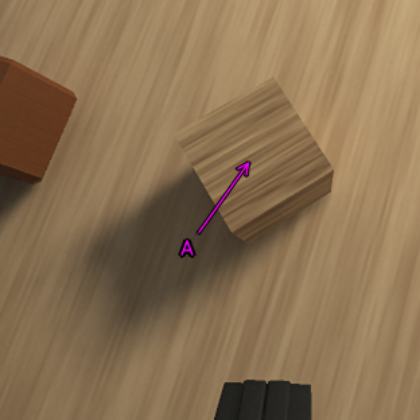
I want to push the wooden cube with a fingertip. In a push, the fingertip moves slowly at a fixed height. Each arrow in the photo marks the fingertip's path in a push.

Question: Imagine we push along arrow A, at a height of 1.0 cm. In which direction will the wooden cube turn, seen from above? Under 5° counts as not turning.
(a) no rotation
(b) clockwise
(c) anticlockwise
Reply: b

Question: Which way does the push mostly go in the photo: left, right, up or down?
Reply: up

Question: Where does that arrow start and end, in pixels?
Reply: From (198, 232) to (248, 163)
